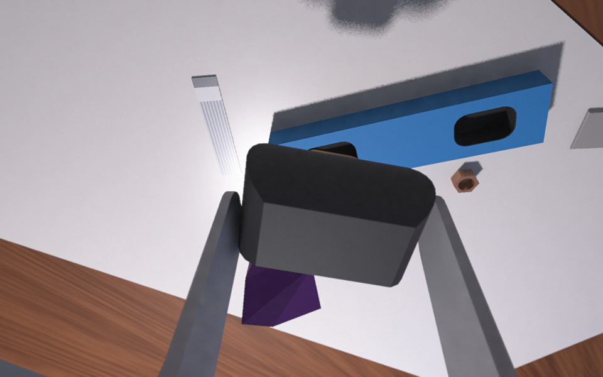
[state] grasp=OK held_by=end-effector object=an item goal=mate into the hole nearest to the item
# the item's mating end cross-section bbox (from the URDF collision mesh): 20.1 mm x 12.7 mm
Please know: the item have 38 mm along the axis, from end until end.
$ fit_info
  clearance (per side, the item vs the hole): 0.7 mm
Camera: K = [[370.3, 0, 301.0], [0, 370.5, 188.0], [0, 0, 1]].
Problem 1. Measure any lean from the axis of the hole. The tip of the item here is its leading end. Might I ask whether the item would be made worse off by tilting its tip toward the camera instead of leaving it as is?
No
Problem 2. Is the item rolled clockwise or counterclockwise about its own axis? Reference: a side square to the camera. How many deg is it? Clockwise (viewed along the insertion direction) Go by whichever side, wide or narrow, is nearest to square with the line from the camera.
clockwise, 13°
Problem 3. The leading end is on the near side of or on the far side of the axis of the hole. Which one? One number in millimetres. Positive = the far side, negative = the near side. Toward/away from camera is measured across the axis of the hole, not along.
-16.6
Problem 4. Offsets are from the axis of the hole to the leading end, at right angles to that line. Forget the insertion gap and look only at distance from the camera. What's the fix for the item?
Move it away from the camera.
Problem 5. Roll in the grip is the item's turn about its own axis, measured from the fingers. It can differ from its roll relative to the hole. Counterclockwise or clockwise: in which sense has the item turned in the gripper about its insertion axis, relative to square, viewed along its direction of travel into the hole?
Clockwise
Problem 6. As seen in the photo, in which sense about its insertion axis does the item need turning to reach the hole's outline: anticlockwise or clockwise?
anticlockwise
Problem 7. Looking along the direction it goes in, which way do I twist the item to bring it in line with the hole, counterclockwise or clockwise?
Twist it 25° counterclockwise.
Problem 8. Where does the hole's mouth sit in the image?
(330, 159)
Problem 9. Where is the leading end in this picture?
(329, 169)
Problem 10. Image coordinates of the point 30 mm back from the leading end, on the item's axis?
(330, 225)
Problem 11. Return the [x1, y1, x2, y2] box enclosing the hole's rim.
[303, 142, 357, 175]
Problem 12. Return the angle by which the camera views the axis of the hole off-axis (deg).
37°
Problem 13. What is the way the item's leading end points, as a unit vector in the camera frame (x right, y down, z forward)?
[0.06, -0.53, 0.85]
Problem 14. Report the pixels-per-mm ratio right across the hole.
2.4
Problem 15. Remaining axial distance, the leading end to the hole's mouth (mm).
27.5 mm
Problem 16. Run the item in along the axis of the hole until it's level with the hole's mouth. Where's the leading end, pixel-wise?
(328, 124)
